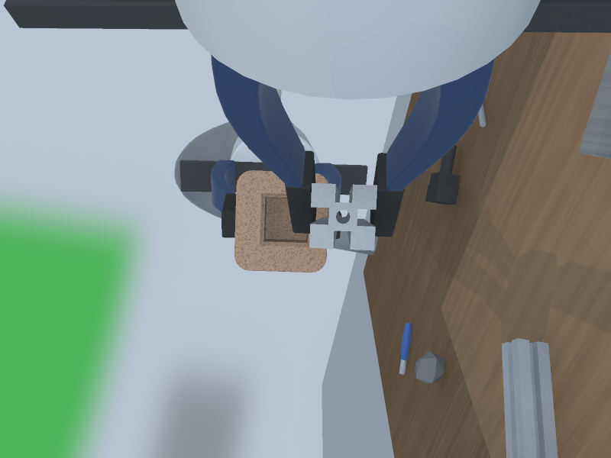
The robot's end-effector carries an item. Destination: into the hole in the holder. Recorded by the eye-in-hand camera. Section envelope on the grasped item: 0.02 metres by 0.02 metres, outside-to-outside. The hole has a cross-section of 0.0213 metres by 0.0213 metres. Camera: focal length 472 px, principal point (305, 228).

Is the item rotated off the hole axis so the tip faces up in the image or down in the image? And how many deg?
0°

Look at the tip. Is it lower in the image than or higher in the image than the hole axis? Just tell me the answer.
higher

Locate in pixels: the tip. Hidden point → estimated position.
(343, 212)

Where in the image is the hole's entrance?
(286, 220)

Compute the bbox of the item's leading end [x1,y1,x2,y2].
[321, 190, 365, 234]

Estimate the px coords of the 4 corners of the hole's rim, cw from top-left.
(265, 197), (310, 198), (308, 243), (263, 241)

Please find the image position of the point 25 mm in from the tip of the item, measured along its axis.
(343, 213)

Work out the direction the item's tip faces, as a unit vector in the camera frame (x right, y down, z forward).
[0.08, -0.05, 1.00]

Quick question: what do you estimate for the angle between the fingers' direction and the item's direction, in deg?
30°

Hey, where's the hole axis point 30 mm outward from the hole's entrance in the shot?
(287, 222)

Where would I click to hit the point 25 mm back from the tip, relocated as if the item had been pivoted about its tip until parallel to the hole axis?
(350, 213)
